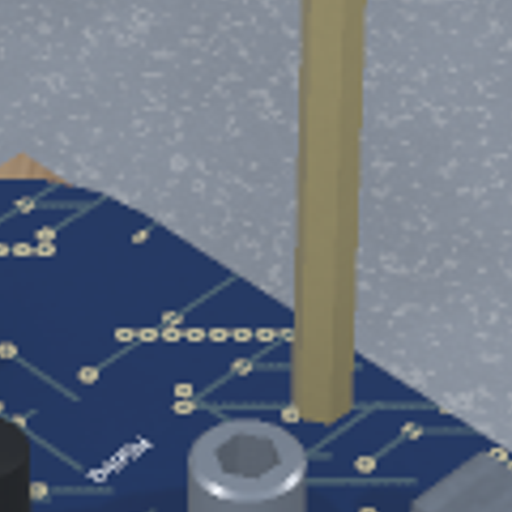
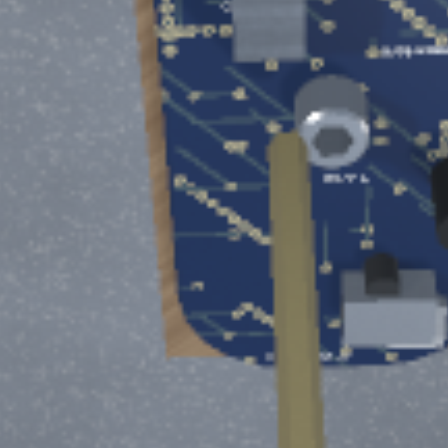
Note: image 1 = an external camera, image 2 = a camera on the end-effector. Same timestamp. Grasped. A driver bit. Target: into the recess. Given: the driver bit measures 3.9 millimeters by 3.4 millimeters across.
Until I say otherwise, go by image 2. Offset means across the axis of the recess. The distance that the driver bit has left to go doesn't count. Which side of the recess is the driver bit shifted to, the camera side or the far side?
The camera side, 2 mm.
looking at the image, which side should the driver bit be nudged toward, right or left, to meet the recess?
right
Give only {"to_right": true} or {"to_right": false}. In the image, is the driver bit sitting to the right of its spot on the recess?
{"to_right": false}
